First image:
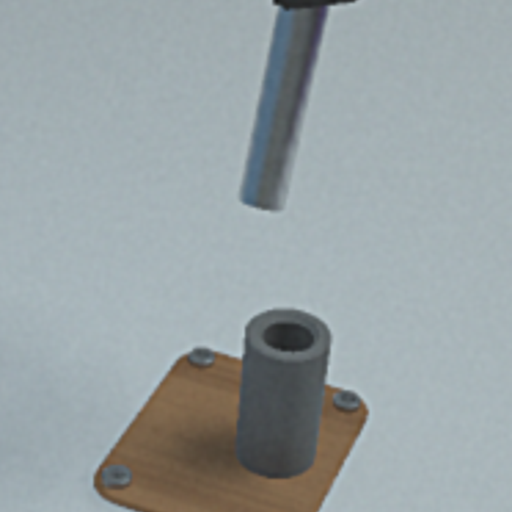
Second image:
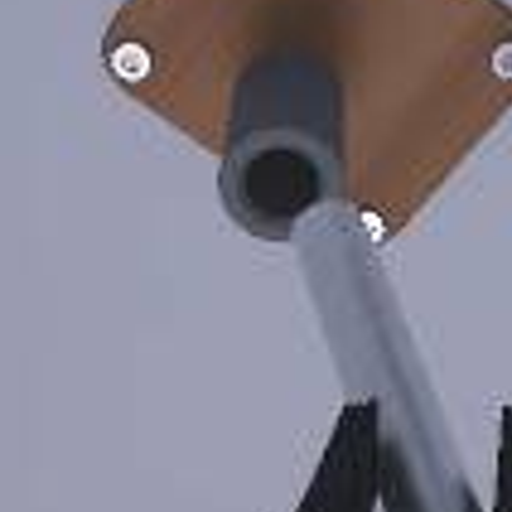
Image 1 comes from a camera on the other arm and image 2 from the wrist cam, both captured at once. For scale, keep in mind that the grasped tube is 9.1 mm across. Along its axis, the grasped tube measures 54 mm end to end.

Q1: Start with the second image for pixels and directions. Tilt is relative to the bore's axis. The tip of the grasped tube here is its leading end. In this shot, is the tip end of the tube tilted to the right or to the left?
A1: It's tilted to the left.

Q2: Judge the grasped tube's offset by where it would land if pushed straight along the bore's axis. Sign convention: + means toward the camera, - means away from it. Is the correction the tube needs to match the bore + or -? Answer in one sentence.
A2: The correction is -.

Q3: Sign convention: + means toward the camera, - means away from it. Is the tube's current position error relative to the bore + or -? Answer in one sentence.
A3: The error is +.

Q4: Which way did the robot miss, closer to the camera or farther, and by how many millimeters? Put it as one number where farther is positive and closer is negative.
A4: -6.1 mm

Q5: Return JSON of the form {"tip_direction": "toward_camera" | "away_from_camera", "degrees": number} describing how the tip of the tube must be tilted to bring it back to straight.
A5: {"tip_direction": "away_from_camera", "degrees": 12}

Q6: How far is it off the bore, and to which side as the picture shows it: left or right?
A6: 6.2 mm to the right

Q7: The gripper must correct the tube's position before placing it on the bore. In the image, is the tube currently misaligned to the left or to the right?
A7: To the right

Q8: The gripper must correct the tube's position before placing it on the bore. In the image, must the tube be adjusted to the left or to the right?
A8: To the left
